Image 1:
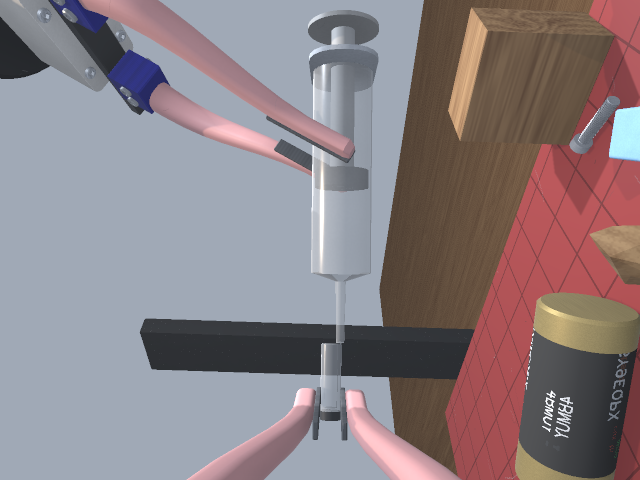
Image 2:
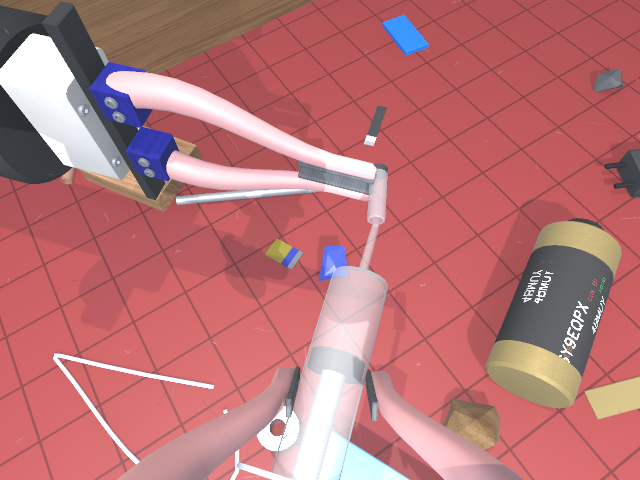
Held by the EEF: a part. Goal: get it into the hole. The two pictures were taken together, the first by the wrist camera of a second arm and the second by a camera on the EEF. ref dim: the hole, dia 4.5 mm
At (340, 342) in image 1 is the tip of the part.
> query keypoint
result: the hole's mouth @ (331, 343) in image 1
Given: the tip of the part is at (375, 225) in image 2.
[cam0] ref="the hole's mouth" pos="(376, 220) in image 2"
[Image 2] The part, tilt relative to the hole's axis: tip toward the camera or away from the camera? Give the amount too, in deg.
Away, 1°
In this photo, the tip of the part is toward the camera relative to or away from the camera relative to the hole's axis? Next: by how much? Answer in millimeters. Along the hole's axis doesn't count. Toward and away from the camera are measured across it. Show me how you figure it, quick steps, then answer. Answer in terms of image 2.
Image 2: tip at (375, 225), hole at (376, 220)
Image 1: tip at (340, 342), hole at (331, 343)
Let g be the gap along the axis, d the offset away from image 2's camera, and s the offset to the right in image 2
s ≈ 0.0 mm
In image 2 it looks 1.9 mm out along the axis: 0.86 g + 0.51 d = 1.9
In image 1 it looks 3.0 mm across the axis (right is positive): 1.0 d - 0.05 s = 3.0
Solving: g = 0.4 mm, d = 3.0 mm
=> Away, 3.0 mm
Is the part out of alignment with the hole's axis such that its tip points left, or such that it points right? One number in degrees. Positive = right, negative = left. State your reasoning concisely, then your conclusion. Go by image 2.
Tip at (375, 225)
50 mm back along its center line: (342, 344)
If it were straight, that would be at (368, 350)
The difference has a component of 26.2 px left
At about 2.89 px/mm, that's 26.2 / 2.89 = 9.1 mm
Its back end leans asin(9.1 / 50) = 10° that way, so its tip points right
=> 10
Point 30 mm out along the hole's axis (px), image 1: (333, 259)
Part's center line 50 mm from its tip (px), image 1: (341, 200)
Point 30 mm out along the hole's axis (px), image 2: (371, 292)
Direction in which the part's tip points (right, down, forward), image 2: [0.29, -0.84, 0.45]
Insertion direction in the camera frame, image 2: [0.11, -0.88, 0.47]
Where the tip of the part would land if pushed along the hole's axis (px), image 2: (375, 224)
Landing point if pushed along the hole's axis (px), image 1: (340, 343)
